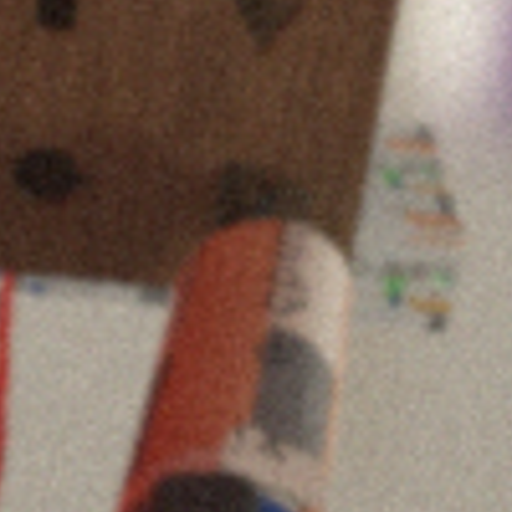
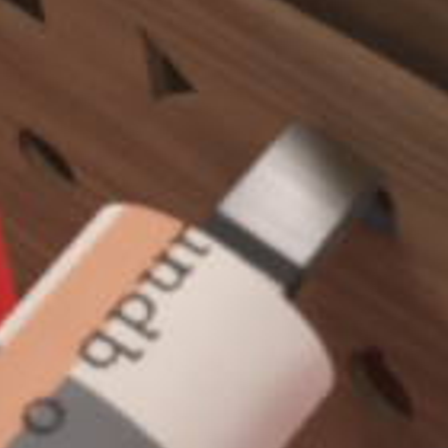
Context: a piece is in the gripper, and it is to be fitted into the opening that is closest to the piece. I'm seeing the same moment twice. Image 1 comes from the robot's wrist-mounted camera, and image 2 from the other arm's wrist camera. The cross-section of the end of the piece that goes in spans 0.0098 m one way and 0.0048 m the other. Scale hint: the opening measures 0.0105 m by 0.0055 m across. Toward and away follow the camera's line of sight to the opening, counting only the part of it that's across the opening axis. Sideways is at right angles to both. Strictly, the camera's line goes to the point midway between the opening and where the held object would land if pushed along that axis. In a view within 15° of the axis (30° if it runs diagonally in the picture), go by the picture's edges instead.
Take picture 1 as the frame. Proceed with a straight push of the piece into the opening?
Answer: No. Tilt the piece's back end 10° right and 7° towards the camera, pivoting on its tip. Roll it 21° counterclockwise, as seen from its back end. Shift the piece 5 mm left and 1 mm towards the camera. Then push it straight in.
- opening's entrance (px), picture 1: (240, 197)
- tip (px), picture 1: (279, 204)
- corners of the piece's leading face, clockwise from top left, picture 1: (280, 174), (310, 189), (277, 233), (249, 218)
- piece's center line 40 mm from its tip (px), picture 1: (234, 434)
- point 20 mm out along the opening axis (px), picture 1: (243, 280)
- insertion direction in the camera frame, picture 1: [0.01, -0.39, 0.92]
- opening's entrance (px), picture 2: (353, 192)
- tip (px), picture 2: (335, 157)
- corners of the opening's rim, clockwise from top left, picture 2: (312, 147), (390, 195), (395, 238), (318, 190)
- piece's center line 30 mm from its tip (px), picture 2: (132, 398)
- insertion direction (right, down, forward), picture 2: [0.68, -0.48, 0.56]
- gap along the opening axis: 1 mm
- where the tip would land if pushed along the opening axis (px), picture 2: (346, 149)
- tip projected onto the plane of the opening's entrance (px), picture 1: (278, 199)
